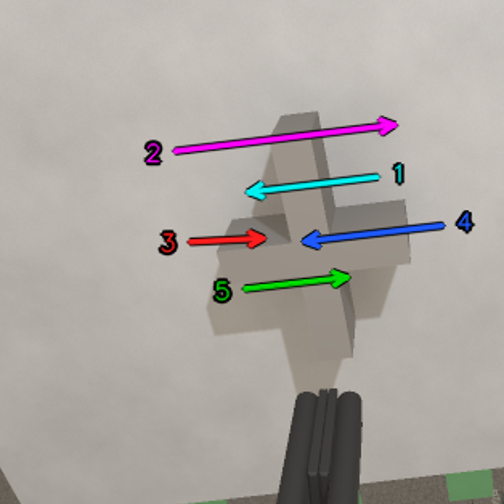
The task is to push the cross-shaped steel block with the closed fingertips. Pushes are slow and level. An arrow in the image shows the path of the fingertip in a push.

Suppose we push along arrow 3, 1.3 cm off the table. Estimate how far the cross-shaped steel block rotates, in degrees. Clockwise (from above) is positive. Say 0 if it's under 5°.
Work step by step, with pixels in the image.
The push goes from (190, 241) to (262, 238).
In the image, it goes mostly right.
The center of mass is at (318, 240).
The push's line passes through the center of mass.
Pushing right, through the center of mass, slides it with almost no turn.
Answer: 0
